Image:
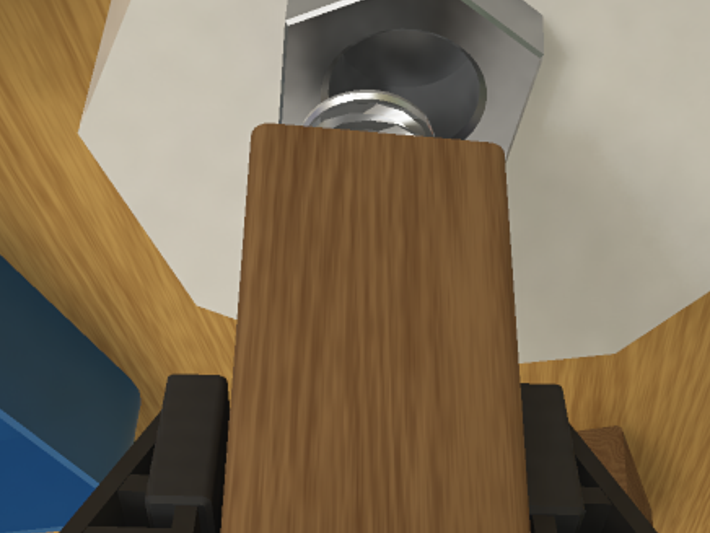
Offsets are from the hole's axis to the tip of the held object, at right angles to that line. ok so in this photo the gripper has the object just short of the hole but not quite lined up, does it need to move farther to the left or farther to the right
farther to the right

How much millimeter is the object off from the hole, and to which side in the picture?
3.9 mm to the left

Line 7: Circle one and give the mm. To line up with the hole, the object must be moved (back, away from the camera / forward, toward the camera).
Forward, toward the camera, 2.1 mm

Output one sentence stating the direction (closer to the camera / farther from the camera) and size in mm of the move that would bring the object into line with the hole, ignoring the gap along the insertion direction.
Move it 2.1 mm closer to the camera.

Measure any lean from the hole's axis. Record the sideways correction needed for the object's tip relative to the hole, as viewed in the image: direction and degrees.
Right, 3°
